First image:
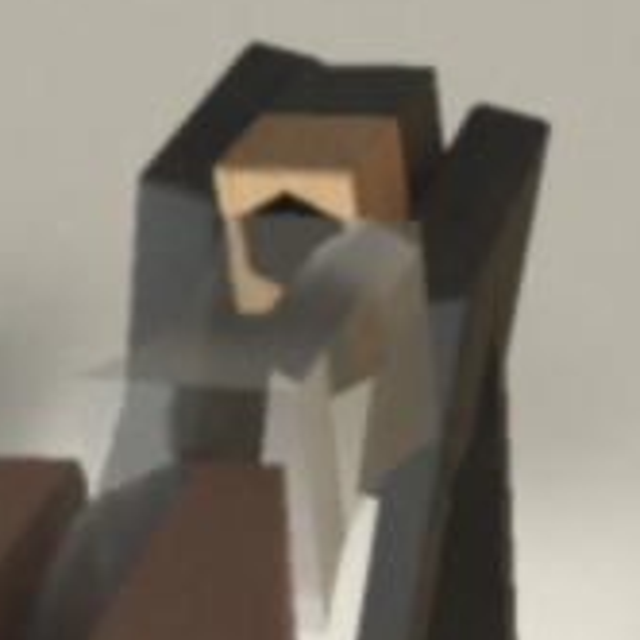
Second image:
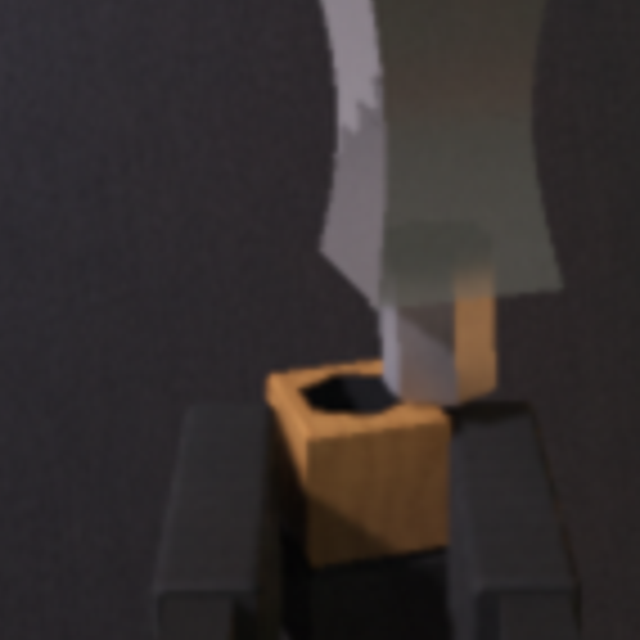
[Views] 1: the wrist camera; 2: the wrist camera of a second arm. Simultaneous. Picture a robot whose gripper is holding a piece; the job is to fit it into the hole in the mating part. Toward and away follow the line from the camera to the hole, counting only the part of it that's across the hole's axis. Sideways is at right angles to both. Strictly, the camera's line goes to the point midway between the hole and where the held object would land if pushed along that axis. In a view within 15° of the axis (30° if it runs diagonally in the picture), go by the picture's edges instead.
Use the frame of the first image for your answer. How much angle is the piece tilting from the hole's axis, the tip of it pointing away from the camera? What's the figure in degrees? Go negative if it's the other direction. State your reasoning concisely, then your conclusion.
If it were straight, the piece would be seen about 34° from end-on
It's seen about 32° from end-on
Its rear end leans 34 - 32 = 2° towards the camera, so its tip points away from the camera
Answer: 2
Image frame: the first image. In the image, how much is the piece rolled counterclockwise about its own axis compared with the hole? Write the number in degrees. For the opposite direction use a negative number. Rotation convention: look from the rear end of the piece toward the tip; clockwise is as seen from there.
-1
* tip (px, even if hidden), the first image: [375, 270]
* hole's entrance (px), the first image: [295, 245]
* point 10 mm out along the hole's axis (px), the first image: [250, 305]
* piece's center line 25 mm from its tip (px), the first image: [263, 423]
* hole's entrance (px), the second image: [355, 393]
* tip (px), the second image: [439, 387]
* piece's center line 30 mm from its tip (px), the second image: [428, 29]
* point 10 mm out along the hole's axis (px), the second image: [352, 278]
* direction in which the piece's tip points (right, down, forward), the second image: [0.04, 0.99, 0.12]
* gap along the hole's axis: 0.4 mm
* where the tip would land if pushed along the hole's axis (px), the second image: [439, 391]
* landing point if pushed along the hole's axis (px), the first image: [376, 268]
